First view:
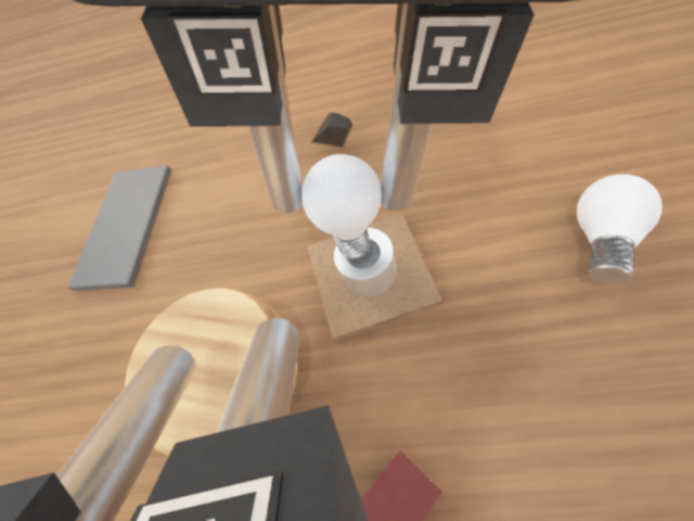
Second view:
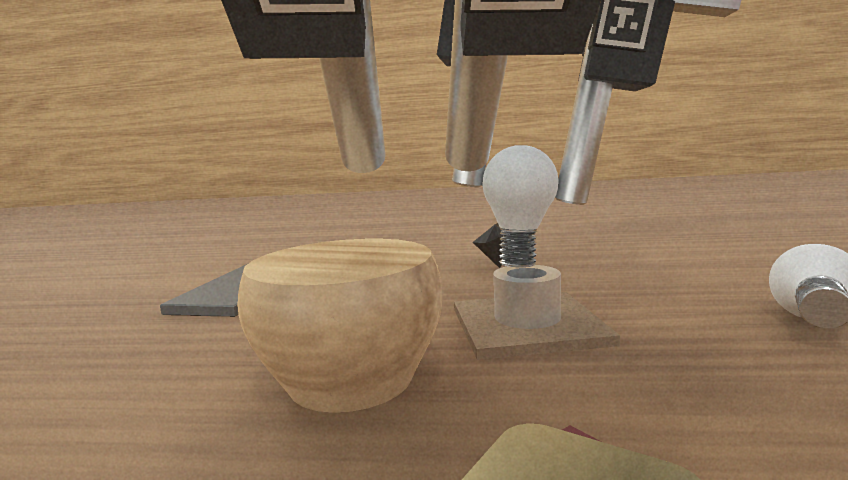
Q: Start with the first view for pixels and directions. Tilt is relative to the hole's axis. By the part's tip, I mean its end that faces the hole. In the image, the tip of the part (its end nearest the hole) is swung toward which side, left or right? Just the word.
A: left
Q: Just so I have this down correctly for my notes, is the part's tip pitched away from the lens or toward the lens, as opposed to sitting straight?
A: Toward
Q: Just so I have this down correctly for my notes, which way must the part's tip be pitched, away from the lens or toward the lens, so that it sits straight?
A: Away
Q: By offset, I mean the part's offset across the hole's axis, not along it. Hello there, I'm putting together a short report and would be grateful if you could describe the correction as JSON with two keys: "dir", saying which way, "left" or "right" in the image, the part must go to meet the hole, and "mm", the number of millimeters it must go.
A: {"dir": "right", "mm": 2.4}
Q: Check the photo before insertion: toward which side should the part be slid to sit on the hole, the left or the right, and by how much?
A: The right, 2.4 mm
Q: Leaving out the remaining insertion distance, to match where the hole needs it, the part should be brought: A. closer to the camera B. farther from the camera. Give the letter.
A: A
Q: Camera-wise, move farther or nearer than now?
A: Nearer
